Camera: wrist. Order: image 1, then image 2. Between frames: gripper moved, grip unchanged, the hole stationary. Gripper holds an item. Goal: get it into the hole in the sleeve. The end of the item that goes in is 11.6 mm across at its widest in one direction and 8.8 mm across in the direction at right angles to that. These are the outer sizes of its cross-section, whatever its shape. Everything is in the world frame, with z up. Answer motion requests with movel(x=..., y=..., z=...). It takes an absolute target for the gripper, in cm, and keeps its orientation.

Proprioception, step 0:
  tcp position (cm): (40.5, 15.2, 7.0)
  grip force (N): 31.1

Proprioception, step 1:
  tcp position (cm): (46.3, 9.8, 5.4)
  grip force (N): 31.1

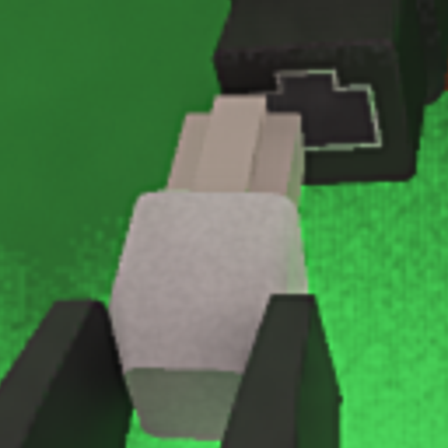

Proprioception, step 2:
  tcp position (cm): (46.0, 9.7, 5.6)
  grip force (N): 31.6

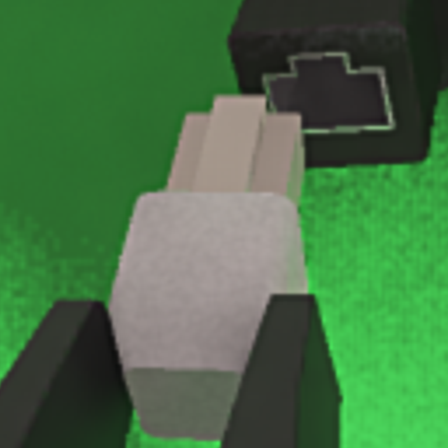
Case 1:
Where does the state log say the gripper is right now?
(46.0, 9.7, 5.6)
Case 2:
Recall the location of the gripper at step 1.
(46.3, 9.8, 5.4)
